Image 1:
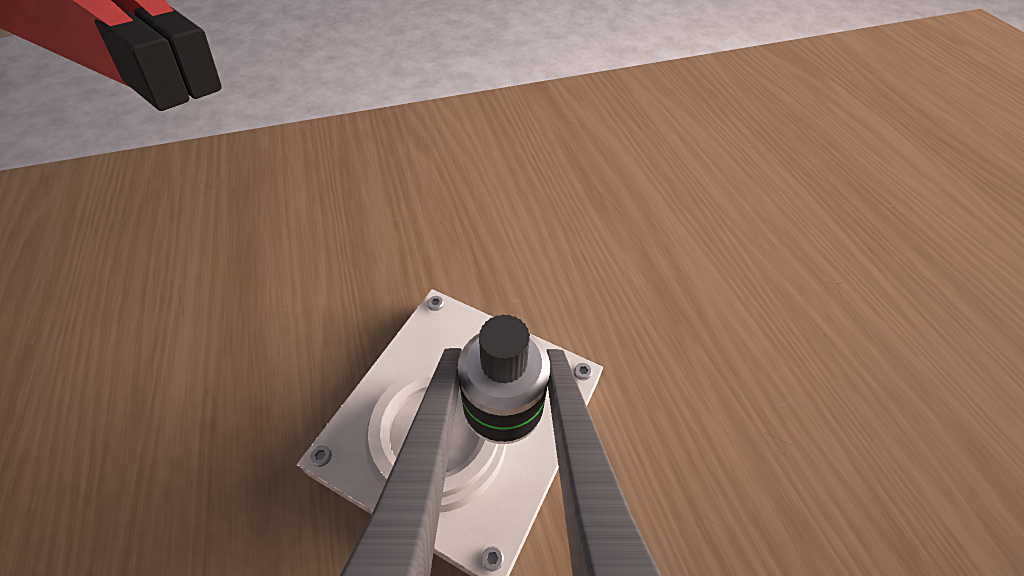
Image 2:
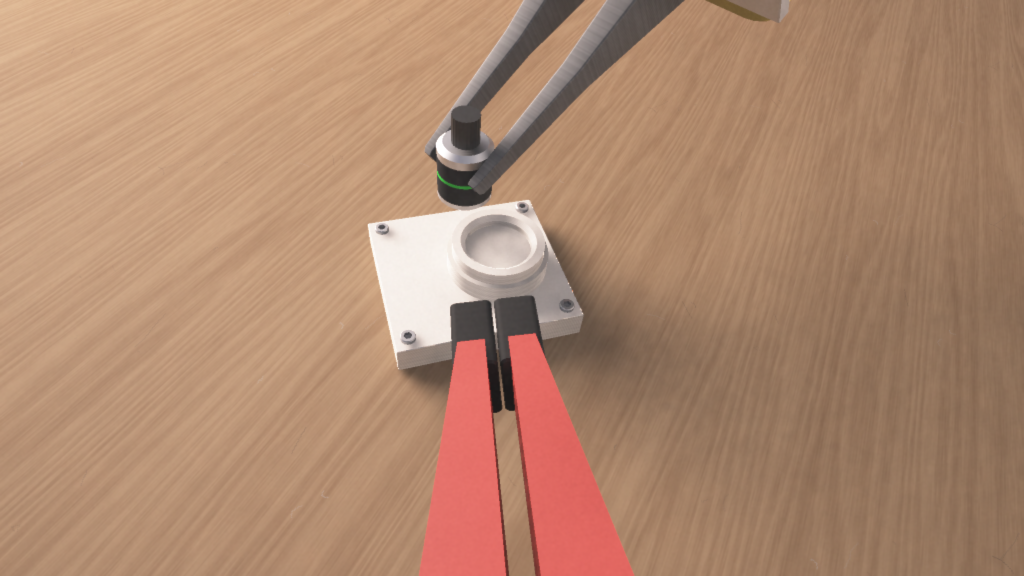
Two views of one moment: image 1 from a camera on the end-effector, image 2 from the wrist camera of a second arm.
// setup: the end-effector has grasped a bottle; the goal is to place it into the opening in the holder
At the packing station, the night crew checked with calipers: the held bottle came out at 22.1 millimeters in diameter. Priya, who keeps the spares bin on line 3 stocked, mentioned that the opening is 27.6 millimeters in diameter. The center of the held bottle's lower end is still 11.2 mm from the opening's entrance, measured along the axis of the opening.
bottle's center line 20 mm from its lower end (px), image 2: (465, 156)
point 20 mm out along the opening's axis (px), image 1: (426, 397)
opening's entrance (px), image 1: (434, 425)
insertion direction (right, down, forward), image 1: [-0.02, 0.59, 0.81]
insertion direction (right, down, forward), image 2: [-0.07, 0.65, 0.76]
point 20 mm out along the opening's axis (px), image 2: (501, 204)
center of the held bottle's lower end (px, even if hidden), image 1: (503, 407)
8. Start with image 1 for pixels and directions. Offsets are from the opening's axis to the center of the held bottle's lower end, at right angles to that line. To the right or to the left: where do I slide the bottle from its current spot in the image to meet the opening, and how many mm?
To the left, 20.2 mm
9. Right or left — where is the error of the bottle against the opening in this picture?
Right
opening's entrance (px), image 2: (498, 240)
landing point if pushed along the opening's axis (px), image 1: (503, 422)
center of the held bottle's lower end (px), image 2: (464, 195)
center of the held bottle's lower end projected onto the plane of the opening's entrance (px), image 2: (464, 215)
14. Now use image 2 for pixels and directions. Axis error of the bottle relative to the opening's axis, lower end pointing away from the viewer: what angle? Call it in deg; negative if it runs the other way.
0
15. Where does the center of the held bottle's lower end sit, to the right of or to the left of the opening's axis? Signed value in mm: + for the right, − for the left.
-15.0
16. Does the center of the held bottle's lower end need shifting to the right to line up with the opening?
yes
